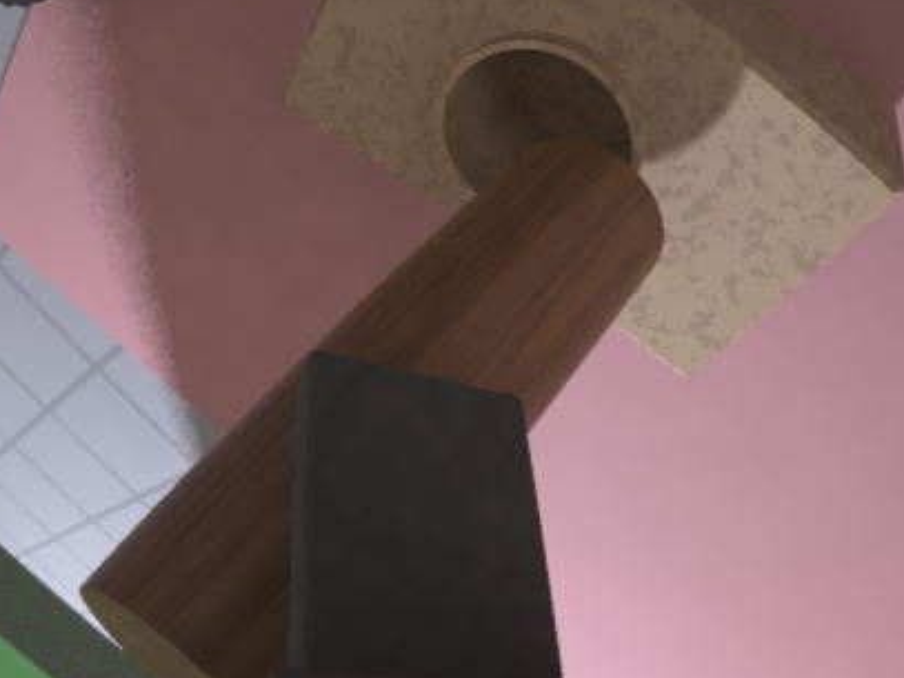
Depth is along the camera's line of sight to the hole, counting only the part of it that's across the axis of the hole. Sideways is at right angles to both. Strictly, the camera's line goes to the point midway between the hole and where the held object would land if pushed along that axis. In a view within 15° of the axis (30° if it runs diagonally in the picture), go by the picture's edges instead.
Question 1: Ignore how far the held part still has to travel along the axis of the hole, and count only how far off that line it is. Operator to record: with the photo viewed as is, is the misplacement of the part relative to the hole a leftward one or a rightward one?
Rightward

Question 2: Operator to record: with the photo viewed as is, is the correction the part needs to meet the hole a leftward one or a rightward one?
Leftward

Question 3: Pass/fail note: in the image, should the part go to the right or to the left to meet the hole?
To the left

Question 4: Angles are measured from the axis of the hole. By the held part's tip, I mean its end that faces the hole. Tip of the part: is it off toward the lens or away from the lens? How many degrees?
Toward the lens, 7°

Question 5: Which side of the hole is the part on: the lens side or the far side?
the far side

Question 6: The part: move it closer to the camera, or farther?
Closer

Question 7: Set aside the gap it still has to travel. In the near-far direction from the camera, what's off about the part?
It's too far from the camera.

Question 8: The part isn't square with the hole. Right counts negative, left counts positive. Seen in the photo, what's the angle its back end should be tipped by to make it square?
-9°

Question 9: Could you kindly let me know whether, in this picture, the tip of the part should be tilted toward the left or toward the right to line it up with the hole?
The tip should be tilted toward the left.

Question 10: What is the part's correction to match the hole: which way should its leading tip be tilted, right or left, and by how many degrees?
Left, 9 degrees
